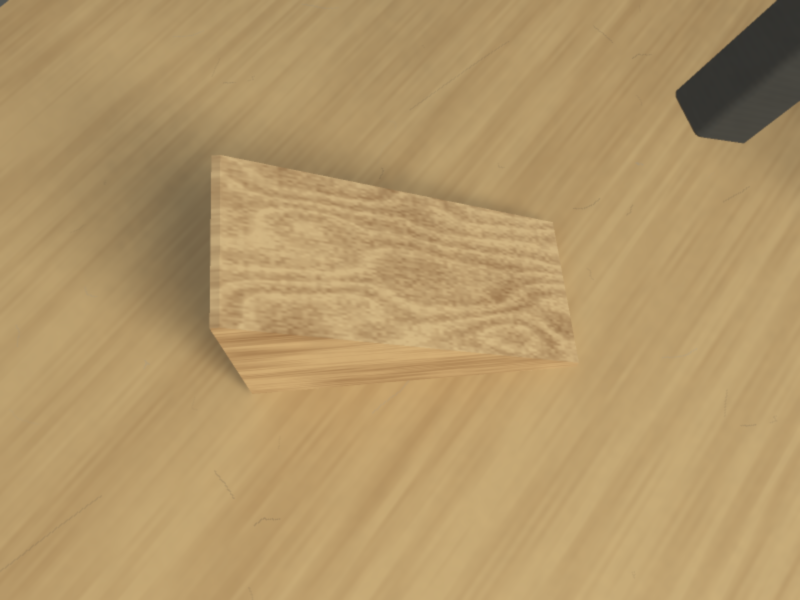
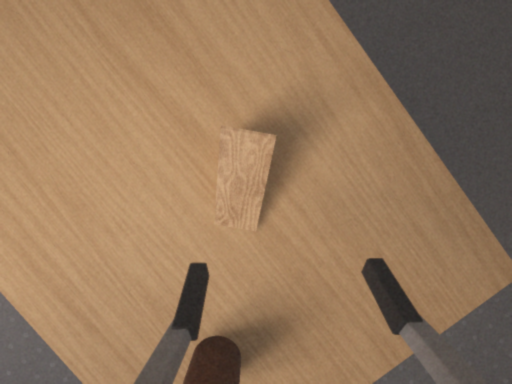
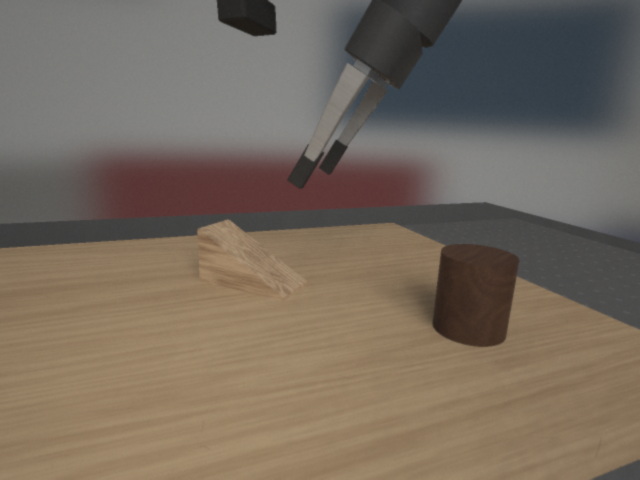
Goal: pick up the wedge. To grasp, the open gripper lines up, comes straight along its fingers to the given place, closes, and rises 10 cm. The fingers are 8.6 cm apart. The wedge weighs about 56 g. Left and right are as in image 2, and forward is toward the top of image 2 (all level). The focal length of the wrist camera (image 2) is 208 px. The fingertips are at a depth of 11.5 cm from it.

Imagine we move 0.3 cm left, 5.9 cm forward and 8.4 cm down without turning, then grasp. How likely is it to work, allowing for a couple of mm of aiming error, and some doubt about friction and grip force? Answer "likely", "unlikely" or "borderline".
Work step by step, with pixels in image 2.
Open fingertips: (224, 169) and (315, 167)
Their height above the table: 1.1 cm
Way in: a finger hits the wedge at (221, 185).
Answer: unlikely
